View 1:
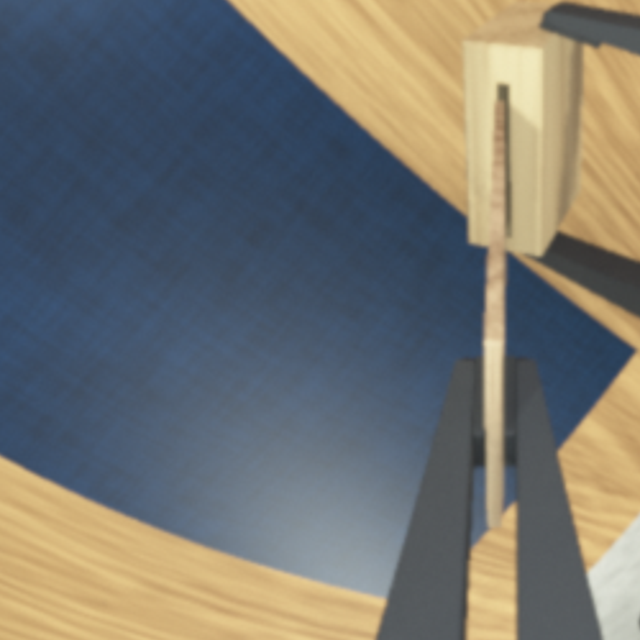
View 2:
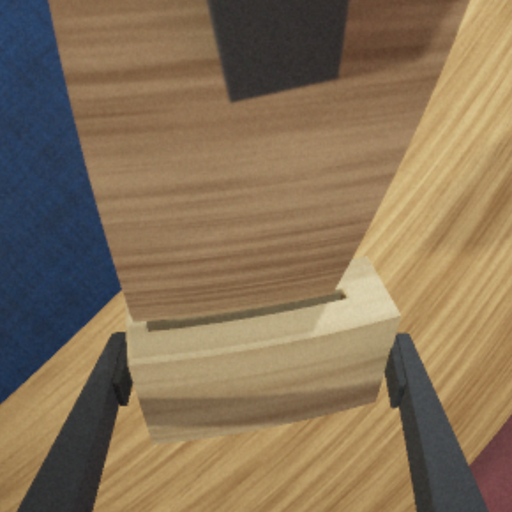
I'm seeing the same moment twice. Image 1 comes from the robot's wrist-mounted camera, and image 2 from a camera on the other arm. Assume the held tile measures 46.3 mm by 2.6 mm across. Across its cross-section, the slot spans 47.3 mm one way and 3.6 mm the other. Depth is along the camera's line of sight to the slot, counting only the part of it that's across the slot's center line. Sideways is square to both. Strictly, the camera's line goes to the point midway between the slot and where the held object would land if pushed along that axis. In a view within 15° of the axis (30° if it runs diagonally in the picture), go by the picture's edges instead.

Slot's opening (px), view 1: (503, 164)
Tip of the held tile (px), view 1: (500, 180)
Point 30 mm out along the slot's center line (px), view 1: (457, 218)
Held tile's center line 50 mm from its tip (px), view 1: (498, 287)
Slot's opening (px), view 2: (248, 310)
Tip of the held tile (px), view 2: (234, 306)
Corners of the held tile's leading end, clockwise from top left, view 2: (131, 312), (329, 284), (332, 294), (132, 322)
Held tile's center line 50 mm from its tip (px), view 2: (252, 190)
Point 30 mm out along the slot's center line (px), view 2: (246, 214)
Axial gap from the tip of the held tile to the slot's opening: 2.8 mm
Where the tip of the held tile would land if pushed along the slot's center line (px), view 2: (234, 313)
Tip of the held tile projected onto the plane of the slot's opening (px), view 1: (503, 175)
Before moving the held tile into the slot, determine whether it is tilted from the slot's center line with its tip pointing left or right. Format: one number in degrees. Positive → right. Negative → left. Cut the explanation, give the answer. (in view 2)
-4
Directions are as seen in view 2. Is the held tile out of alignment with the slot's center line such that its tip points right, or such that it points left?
Left
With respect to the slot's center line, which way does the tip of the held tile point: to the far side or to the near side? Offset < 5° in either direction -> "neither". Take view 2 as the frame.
Far side
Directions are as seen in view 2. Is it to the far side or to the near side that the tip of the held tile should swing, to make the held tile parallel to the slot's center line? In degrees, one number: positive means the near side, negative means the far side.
20
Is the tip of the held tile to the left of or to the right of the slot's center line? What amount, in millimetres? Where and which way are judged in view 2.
Left, 3.2 mm
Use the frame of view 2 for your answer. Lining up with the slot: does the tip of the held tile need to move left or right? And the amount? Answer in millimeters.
Right, 3.2 mm
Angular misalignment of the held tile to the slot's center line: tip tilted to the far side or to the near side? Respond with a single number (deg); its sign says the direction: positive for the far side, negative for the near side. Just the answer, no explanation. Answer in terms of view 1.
13
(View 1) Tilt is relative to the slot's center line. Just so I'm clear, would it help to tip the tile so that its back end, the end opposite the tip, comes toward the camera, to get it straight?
No
